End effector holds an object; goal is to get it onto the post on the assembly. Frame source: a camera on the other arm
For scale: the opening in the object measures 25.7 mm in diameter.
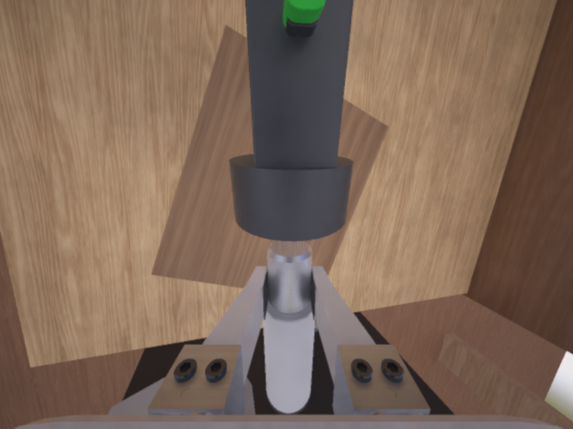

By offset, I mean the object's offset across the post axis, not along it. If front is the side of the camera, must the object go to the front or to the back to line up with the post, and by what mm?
To the back, 33.7 mm.
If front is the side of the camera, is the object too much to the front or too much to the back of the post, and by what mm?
Too much to the front, 33.7 mm.
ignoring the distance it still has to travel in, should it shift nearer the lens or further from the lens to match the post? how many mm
further from the lens, 33.7 mm
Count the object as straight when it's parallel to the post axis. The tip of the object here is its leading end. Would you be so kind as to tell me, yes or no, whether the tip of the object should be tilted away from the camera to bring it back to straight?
No
